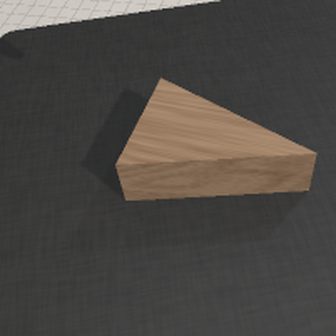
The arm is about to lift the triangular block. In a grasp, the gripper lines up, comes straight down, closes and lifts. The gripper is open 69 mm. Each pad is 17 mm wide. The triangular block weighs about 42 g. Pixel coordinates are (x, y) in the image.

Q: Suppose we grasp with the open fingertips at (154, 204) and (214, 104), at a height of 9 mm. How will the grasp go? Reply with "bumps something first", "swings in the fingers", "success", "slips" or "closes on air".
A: success
